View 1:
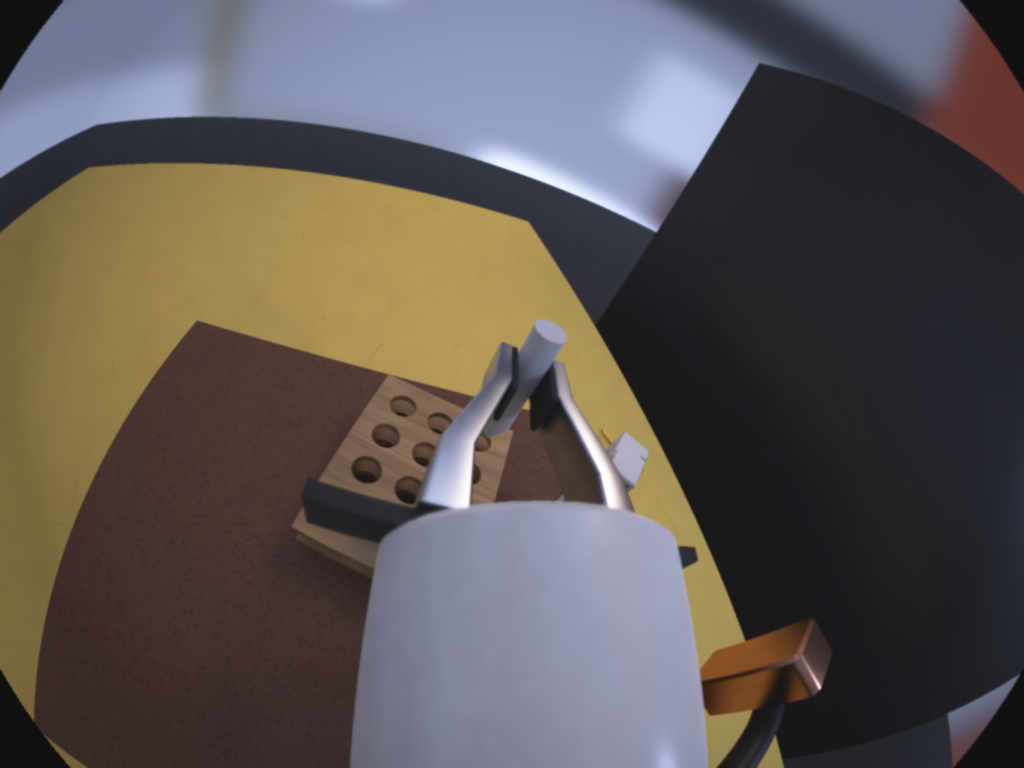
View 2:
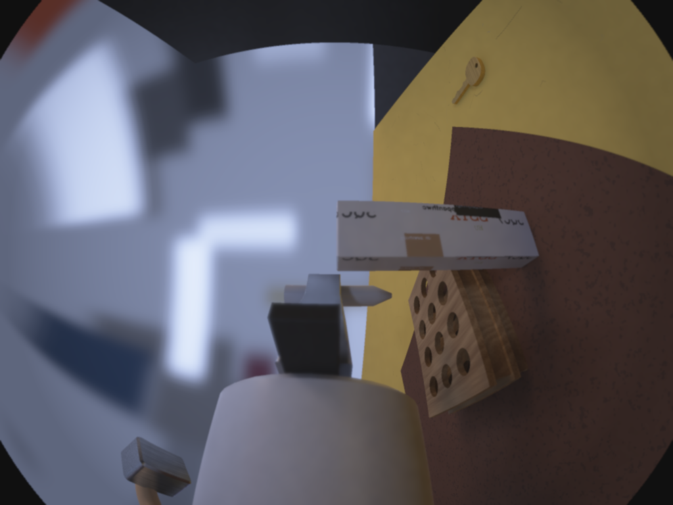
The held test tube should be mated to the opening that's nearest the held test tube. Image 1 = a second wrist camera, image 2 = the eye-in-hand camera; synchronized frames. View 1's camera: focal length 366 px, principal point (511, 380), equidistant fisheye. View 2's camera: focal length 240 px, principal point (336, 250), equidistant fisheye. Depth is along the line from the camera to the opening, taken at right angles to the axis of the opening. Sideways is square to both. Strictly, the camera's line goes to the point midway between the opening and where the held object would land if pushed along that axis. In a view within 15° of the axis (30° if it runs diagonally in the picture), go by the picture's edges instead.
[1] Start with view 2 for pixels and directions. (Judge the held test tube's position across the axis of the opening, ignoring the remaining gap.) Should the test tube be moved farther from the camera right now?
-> No
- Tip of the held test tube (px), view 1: (487, 435)
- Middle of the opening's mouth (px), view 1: (467, 472)
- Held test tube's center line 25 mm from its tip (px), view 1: (507, 402)
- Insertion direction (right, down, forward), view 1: [-0.39, 0.67, 0.63]
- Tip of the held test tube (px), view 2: (391, 295)
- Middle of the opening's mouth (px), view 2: (442, 293)
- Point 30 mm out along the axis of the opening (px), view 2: (399, 295)
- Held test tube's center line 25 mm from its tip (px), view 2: (352, 296)
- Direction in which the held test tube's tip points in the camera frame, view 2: [1.00, 0.01, 0.00]
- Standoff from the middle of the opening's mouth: 35 mm
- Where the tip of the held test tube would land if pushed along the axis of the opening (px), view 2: (442, 293)
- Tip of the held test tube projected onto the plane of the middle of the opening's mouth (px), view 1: (466, 471)
